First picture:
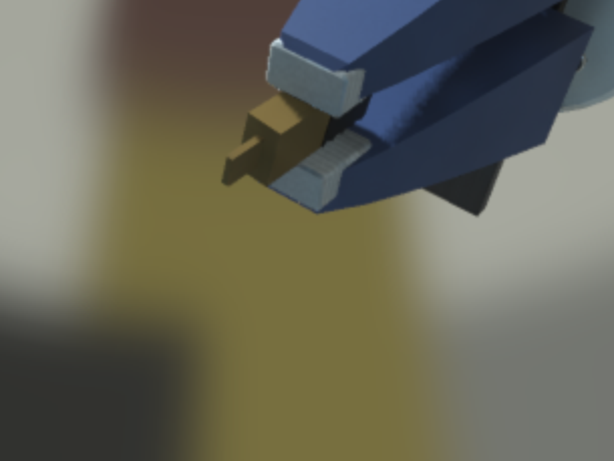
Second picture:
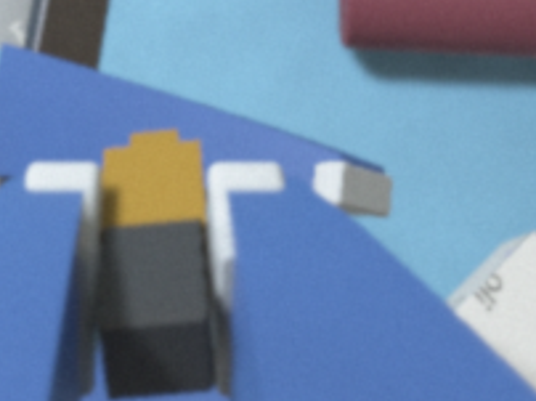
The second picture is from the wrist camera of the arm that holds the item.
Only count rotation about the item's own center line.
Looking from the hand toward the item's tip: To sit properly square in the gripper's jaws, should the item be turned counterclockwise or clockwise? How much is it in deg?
6° clockwise
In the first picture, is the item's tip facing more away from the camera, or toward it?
Toward
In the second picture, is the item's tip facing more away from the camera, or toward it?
Away
